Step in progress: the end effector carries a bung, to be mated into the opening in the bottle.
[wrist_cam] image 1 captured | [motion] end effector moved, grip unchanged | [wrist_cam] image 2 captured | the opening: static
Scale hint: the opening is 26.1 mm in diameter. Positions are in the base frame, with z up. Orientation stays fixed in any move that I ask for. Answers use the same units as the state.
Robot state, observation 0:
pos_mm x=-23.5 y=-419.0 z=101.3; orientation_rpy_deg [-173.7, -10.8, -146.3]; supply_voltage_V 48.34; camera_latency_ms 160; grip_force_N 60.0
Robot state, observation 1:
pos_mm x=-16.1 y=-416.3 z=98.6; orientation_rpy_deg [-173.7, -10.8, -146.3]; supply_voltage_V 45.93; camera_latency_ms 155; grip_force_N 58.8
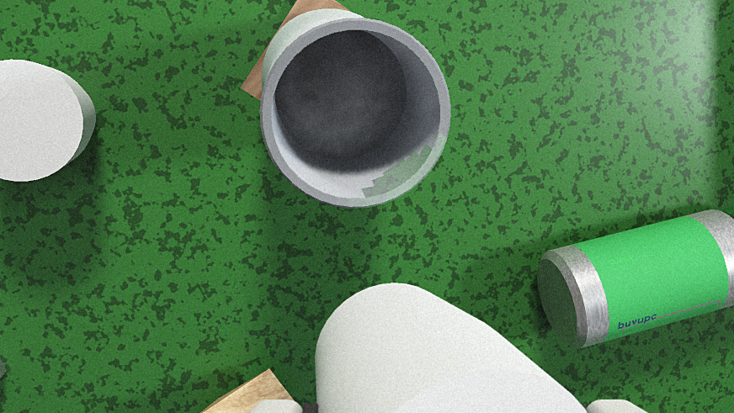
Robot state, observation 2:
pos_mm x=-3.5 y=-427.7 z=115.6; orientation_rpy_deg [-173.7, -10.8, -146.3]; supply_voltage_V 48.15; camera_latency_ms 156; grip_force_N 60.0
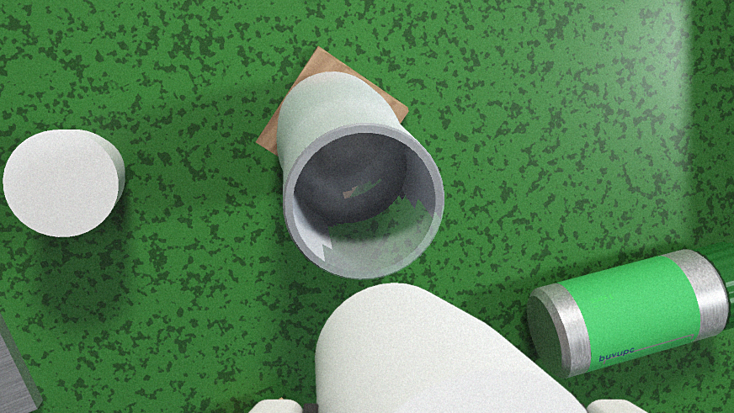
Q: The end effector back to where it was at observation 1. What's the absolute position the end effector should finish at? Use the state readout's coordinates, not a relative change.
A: x=-16.1 y=-416.3 z=98.6
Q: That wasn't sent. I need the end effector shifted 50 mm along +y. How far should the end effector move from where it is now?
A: x=0.0 y=50.0 z=0.0
